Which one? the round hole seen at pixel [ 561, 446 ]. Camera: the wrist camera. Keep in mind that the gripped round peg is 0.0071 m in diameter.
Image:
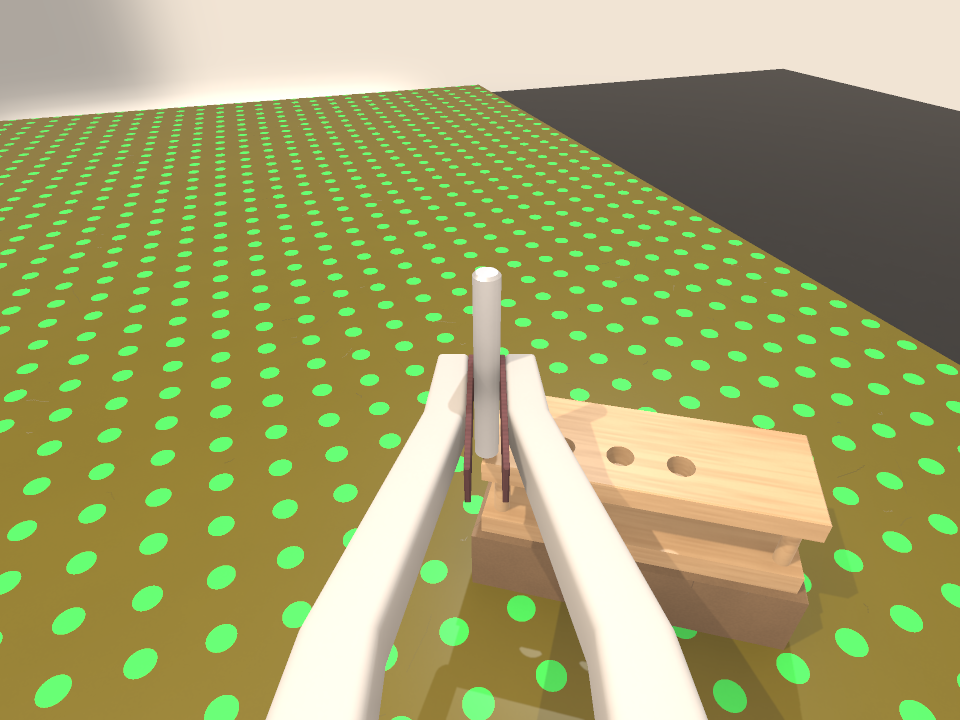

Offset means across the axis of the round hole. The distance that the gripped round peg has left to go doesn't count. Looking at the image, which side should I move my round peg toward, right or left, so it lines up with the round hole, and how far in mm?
Right, 22.4 mm
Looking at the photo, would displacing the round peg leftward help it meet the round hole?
No
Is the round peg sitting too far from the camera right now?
No
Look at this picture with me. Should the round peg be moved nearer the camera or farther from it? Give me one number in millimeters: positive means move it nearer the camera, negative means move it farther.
-5.7 mm
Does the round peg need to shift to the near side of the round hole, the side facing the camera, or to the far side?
far
